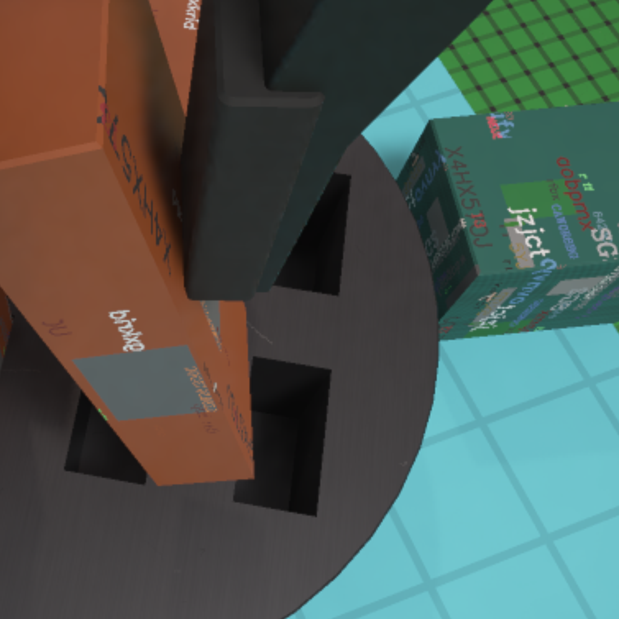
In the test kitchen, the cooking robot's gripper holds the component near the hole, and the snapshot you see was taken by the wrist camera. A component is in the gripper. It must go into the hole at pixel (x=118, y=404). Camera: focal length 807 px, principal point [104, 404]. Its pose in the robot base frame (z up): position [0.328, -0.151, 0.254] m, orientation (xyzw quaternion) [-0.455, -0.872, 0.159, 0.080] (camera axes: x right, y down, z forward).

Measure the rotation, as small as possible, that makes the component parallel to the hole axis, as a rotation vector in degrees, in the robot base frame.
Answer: [-17, -6, 0]

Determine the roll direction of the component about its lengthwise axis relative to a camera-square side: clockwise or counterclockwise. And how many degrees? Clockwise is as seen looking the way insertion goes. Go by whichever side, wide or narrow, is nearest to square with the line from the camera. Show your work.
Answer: Across its lower end, its midline runs from [161, 400] to [247, 391]
Square to the camera, that would run from [164, 415] to [243, 376]
So it's rolled about 22° clockwise
Final answer: clockwise, 22°

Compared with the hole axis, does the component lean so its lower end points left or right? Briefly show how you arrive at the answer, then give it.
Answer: Lower end at [203, 395]
50 mm back along its center line: [126, 238]
If it were straight, that would be at [247, 254]
The difference has a component of 122.0 px left
At about 7.74 px/mm, that's 122.0 / 7.74 = 15.8 mm
Its back end leans asin(15.8 / 50) = 18° that way, so its lower end points right
Final answer: right

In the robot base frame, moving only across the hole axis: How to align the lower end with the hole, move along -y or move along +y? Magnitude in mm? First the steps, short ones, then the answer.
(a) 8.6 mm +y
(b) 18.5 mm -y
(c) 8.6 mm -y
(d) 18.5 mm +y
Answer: Move right ≈ -16.8 mm, along [-0.42, 0.91, 0.00]
Move farther from the camera ≈ 7.6 mm, along [-0.91, -0.42, 0.00]
y: -16.8 × 0.91 + 7.6 × -0.42 = -18.5 mm
Final answer: b

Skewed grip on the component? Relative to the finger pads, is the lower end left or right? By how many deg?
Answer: right, 18°

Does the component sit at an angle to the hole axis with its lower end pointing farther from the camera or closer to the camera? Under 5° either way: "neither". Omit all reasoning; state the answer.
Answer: neither

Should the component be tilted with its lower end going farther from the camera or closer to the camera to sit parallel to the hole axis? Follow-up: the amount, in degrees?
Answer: farther, 2°

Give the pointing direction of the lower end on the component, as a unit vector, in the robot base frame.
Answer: [-0.11, 0.30, -0.95]

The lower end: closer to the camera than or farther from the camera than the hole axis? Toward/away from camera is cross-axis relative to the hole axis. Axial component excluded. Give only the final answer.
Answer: closer

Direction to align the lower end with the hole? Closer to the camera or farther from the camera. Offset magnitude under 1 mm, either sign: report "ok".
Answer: farther

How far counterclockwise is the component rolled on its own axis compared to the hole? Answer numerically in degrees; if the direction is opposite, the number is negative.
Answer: 10

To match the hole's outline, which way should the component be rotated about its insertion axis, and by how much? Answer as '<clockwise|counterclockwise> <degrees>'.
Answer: clockwise 10
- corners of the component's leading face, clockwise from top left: [161, 324], [243, 313], [251, 477], [161, 484]
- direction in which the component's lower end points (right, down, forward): [0.31, 0.41, 0.86]
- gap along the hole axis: 32.0 mm
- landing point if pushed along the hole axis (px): [187, 447]
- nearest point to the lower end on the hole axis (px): [120, 345]
